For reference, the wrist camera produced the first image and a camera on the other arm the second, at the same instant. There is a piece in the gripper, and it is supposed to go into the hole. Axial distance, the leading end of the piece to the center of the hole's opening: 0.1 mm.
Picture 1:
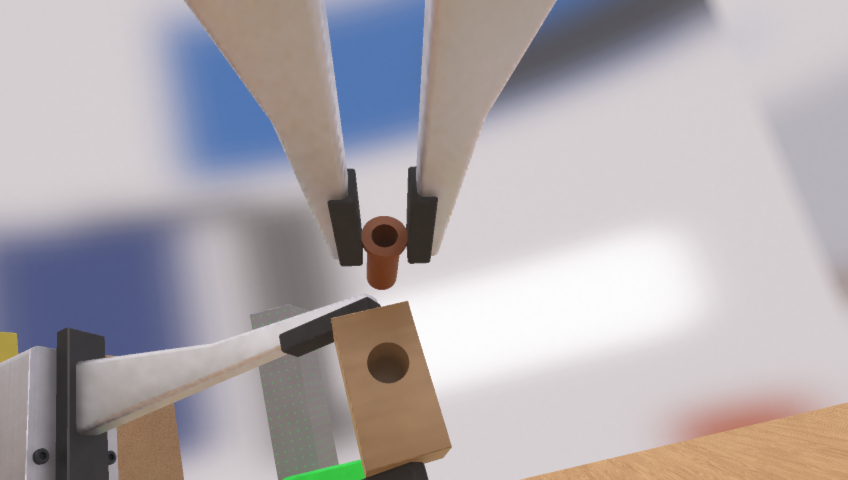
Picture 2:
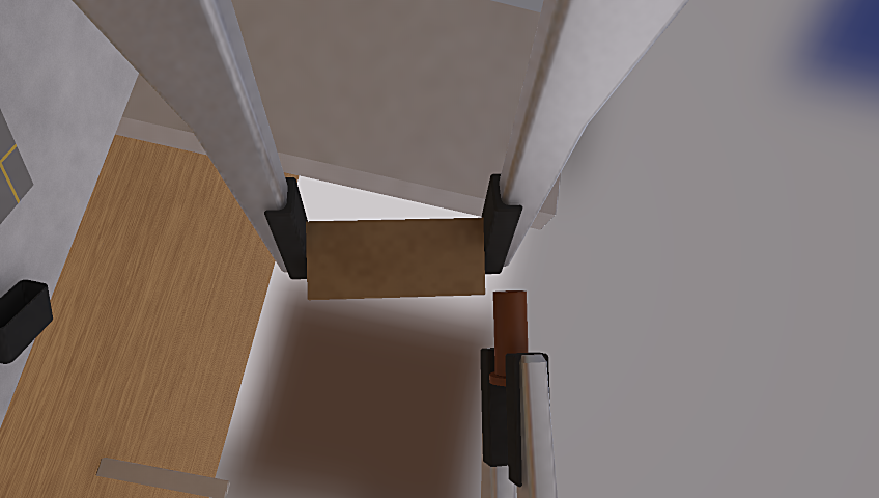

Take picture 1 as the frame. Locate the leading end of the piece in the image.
[381, 276]
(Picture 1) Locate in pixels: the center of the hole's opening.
[388, 362]
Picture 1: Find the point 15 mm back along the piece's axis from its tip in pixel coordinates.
[383, 252]
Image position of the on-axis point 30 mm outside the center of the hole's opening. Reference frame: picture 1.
[393, 322]
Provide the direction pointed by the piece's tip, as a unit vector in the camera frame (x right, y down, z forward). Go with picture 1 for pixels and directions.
[-0.08, 0.49, 0.87]
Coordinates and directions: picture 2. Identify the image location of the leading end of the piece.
[509, 291]
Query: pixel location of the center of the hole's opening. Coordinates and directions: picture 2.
[414, 294]
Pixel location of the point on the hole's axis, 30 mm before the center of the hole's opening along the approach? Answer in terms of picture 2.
[417, 410]
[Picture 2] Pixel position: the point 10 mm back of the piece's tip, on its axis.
[510, 328]
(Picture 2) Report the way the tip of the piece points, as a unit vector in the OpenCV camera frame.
[-0.03, -1.00, 0.02]
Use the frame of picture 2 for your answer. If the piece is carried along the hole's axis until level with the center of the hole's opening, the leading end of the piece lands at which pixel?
[509, 290]
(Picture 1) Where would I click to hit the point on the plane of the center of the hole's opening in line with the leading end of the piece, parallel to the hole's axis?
[381, 276]
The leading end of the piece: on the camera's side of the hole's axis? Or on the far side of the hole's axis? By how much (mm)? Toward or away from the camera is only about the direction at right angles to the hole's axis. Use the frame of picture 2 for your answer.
7.6 mm to the far side
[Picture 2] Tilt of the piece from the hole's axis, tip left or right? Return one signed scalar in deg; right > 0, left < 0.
0
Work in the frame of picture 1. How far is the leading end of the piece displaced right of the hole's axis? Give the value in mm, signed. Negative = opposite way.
-4.3
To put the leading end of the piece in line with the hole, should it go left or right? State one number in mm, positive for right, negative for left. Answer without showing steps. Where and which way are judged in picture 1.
4.3
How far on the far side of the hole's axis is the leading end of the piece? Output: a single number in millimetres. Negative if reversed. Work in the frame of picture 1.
25.9
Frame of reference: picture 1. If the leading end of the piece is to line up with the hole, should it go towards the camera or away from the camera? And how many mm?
25.9 mm towards
